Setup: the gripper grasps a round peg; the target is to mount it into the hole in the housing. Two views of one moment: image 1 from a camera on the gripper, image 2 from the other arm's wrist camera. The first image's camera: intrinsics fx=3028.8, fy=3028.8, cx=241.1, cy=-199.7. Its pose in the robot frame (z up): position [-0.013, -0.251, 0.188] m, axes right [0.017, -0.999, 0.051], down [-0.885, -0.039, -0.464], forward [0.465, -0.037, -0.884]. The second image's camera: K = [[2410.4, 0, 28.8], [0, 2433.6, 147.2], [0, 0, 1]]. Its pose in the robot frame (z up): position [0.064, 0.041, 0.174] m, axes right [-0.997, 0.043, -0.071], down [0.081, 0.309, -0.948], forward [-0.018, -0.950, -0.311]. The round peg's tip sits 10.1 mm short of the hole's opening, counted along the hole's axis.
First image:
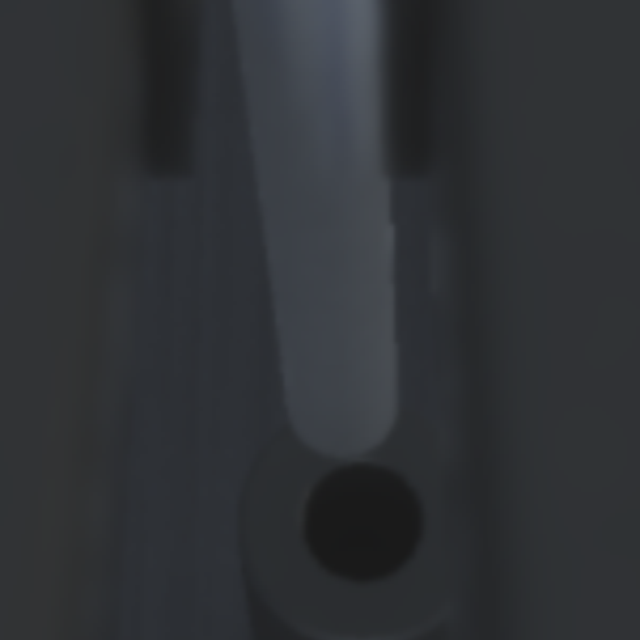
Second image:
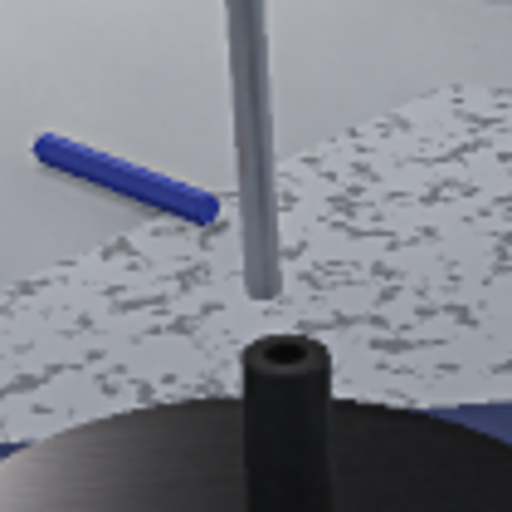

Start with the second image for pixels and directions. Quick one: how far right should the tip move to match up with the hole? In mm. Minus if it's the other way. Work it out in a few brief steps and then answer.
Tip at [264, 291], hole at [285, 353]
Gap along the axis ≈ 10.1 mm
Pushed straight in, it lands at [266, 357]
Its miss has a component of 19.6 px left
Scale that way ≈ 7.33 px/mm
Offset = 19.6 / 7.33 = 2.7 mm
=> 2.7
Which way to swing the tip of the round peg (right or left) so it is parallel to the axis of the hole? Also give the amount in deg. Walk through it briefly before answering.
Tip at [264, 291]
30 mm back along its center line: [250, 86]
If it were straight, that would be at [257, 83]
The difference has a component of 6.9 px left
At about 7.71 px/mm, that's 6.9 / 7.71 = 0.9 mm
Its rear end leans asin(0.9 / 30) = 2° that way, so its tip points right
=> left, 2°
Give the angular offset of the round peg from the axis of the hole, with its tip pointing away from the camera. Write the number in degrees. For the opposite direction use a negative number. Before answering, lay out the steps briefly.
If it were straight, the round peg would be seen about 63° from end-on
It's seen about 62° from end-on
Its rear end leans 63 - 62 = 1° towards the camera, so its tip points away from the camera
=> 1
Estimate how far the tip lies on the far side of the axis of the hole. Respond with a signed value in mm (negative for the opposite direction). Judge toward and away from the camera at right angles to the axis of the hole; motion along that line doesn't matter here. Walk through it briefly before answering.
The second image: tip at [264, 291], hole at [285, 353]
The first image: tip at [342, 403], hole at [361, 520]
Let g be the gap along the axis, d the offset away from the second image's camera, and s the offset to the right in the second image
s ≈ -2.7 mm
In the second image it looks 8.3 mm out along the axis: 0.88 g + 0.47 d = 8.3
In the first image it looks -0.8 mm across the axis (right is positive): 0.99 d - 0.14 s = -0.8
Solving: g = 10.1 mm, d = -1.2 mm
=> -1.2
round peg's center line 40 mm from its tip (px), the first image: [311, 34]
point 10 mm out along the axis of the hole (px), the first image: [361, 464]
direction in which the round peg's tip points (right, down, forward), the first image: [0.06, 0.49, 0.87]
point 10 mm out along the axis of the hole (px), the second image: [283, 287]
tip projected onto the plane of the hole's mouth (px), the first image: [344, 463]
